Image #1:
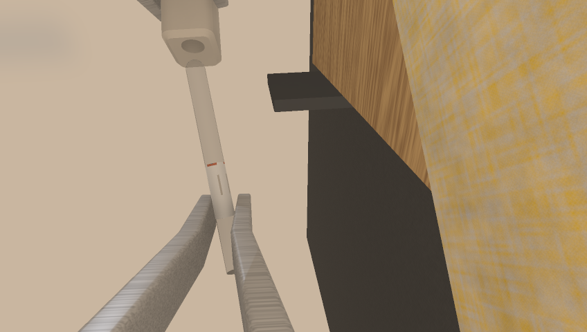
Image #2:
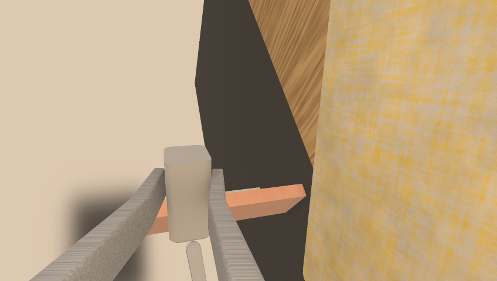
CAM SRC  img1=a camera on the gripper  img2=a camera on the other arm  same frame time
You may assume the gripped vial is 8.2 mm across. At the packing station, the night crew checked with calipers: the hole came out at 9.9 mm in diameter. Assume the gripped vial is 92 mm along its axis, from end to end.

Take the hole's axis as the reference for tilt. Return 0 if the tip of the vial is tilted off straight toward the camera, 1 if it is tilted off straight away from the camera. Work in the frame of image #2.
0

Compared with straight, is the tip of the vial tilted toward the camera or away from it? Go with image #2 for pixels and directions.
The tip is tilted 9° toward the camera.

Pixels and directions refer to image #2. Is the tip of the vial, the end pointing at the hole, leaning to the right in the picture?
No

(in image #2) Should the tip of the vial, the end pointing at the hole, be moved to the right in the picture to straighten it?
Yes

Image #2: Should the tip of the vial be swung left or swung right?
It should be swung right.
